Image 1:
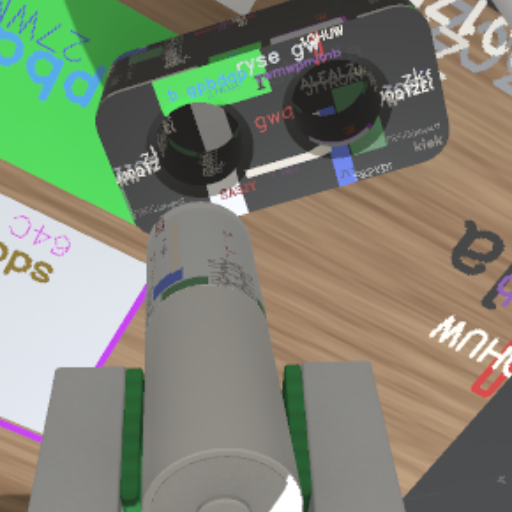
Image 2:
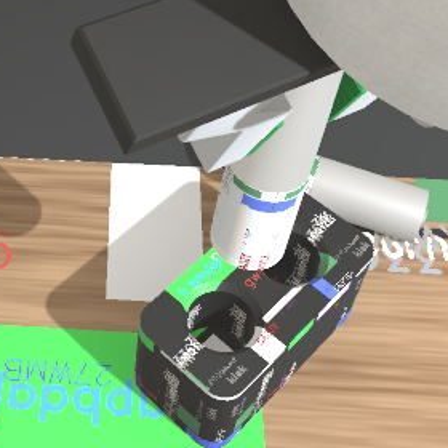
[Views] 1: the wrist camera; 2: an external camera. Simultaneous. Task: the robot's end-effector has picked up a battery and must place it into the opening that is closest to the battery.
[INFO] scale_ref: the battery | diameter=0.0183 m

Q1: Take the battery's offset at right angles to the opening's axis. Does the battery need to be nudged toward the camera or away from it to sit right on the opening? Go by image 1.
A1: Toward it
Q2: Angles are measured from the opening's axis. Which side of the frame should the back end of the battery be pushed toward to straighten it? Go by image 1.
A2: Left
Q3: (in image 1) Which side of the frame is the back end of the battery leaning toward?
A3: Right
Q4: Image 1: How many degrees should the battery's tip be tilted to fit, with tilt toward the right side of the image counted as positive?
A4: 3°
